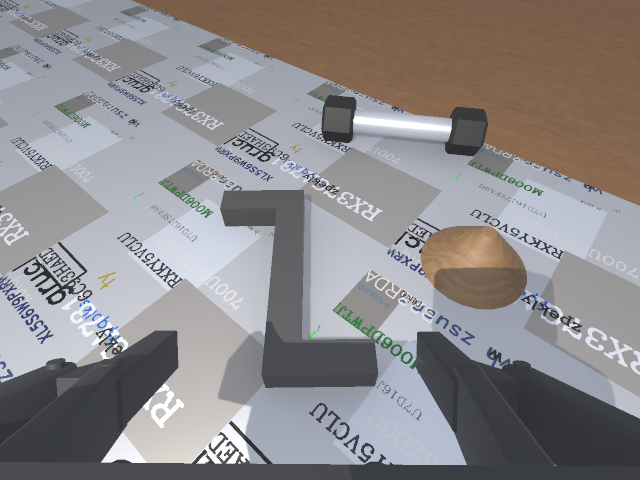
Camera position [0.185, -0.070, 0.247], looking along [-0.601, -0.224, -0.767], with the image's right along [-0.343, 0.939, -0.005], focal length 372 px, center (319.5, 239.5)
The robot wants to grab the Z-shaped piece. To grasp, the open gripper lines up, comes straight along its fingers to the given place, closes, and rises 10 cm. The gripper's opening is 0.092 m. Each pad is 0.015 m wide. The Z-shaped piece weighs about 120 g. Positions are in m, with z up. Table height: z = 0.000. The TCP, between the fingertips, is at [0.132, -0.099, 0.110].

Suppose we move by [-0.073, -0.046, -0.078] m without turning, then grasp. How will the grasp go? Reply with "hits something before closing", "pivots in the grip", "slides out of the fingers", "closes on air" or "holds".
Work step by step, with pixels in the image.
Open fingertips: [215, 280] and [348, 281]
Their height above the table: 0.032 m
Way in: clear.
Between the pads: nothing. They close 0.006 m short of it.
Answer: closes on air
